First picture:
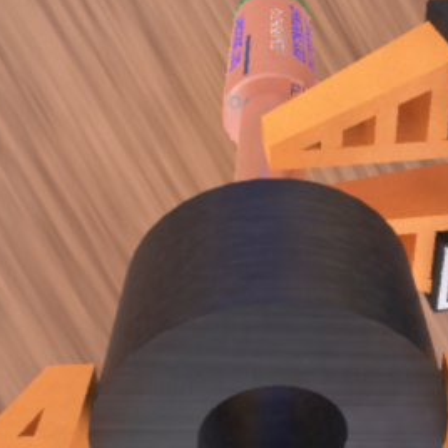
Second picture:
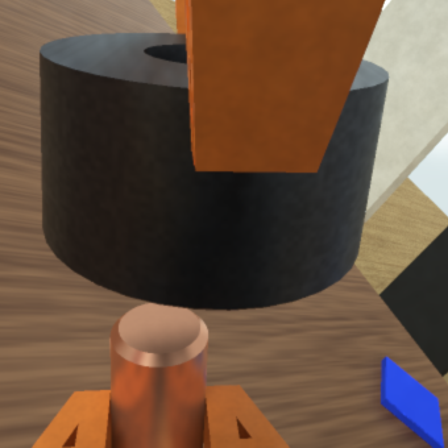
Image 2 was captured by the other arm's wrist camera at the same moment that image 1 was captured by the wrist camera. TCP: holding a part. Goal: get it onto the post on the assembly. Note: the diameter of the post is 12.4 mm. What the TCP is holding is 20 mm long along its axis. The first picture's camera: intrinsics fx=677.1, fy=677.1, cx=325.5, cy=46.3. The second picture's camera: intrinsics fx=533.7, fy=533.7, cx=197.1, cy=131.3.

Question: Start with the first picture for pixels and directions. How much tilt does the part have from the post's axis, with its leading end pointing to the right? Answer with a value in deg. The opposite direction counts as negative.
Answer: -1

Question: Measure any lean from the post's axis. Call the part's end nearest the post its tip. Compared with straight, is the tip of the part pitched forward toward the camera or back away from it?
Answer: The tip is pitched back away from the camera.

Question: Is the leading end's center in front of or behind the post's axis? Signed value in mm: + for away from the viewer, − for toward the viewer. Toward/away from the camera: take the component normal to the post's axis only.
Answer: -4.7

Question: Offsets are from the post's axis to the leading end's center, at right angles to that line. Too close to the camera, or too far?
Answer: Too close.
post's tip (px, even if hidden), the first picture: (271, 241)
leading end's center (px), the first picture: (270, 294)
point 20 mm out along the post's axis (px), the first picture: (270, 354)
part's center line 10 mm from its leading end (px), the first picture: (271, 359)
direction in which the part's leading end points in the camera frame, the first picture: [-0.09, -0.41, 0.91]
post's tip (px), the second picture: (159, 326)
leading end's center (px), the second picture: (201, 218)
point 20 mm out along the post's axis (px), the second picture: (162, 177)
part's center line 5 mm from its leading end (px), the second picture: (204, 179)
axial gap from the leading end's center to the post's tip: 14.8 mm
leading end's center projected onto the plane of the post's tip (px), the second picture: (196, 325)
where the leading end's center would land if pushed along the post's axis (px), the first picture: (271, 217)
